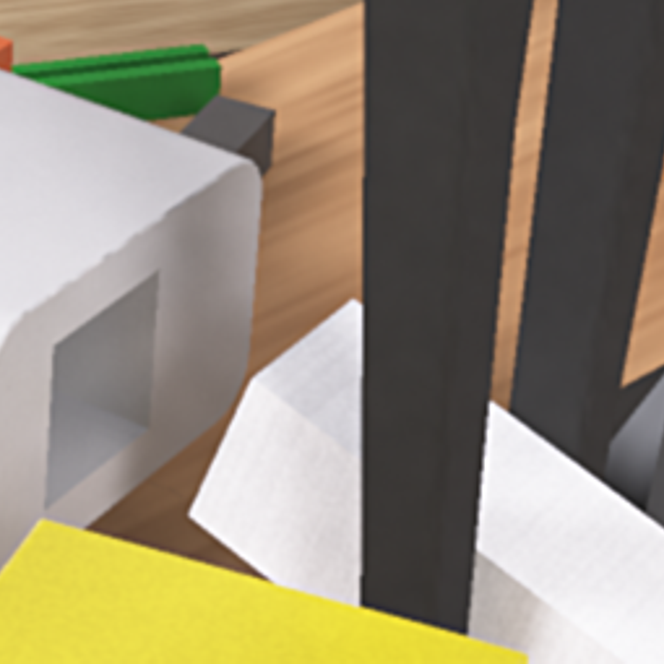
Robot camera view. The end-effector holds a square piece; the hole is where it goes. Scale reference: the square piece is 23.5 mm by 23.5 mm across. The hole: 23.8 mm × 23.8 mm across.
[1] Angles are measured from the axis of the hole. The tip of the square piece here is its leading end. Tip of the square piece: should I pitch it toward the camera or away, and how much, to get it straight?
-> Away, 11°
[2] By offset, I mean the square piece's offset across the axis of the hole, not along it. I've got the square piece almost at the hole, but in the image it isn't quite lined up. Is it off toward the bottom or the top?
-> top
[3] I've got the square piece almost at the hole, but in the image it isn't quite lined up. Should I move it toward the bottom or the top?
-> bottom
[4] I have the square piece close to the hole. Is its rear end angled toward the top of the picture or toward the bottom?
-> Bottom
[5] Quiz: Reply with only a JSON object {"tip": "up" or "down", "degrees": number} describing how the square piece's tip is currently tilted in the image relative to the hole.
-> {"tip": "up", "degrees": 15}
